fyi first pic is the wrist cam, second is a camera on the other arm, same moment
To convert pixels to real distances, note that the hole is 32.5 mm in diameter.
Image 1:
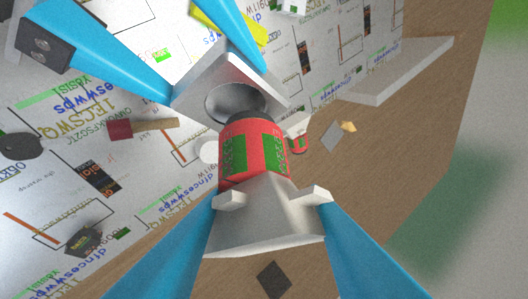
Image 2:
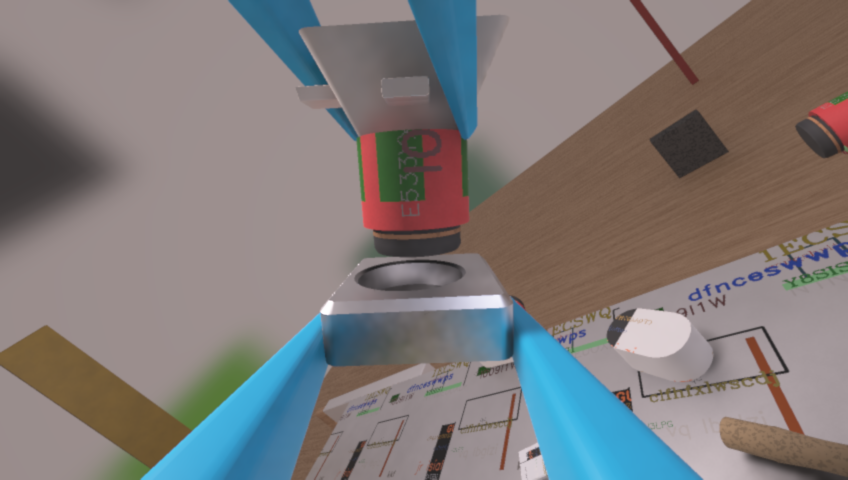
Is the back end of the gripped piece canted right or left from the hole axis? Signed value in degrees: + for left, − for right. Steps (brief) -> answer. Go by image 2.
Tip at (417, 247)
50 mm back along its center line: (409, 94)
If it were straight, that would be at (409, 94)
The difference has a component of 0.0 px left
At about 3.13 px/mm, that's 0.0 / 3.13 = 0.0 mm
Its back end leans asin(0.0 / 50) = 0° that way
=> 0

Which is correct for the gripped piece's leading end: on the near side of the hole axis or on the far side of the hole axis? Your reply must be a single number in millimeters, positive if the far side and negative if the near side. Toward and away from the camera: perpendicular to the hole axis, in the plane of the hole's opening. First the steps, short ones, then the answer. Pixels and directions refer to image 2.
Image 2: tip at (417, 247), hole at (410, 272)
Image 1: tip at (249, 126), hole at (236, 107)
Let g be the gap along the axis, d the offset away from image 2's camera, and s the offset to the right in image 2
s ≈ 3.0 mm
In image 2 it looks 8.4 mm out along the axis: 0.96 g + 0.27 d = 8.4
In image 1 it looks 7.2 mm across the axis (right is positive): 0.75 d - 0.66 s = 7.2
Solving: g = 5.3 mm, d = 12.2 mm
=> 12.2
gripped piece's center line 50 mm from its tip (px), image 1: (257, 213)
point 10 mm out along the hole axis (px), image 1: (237, 121)
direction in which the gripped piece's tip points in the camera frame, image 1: [-0.10, -0.85, 0.51]
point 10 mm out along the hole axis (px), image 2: (408, 241)
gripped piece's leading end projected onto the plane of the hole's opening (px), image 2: (418, 262)
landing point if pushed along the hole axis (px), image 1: (249, 119)

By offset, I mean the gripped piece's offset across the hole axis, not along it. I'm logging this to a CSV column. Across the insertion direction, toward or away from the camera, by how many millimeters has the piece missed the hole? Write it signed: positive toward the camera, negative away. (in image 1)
-10.7

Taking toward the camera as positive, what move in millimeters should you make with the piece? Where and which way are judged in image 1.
10.7 mm
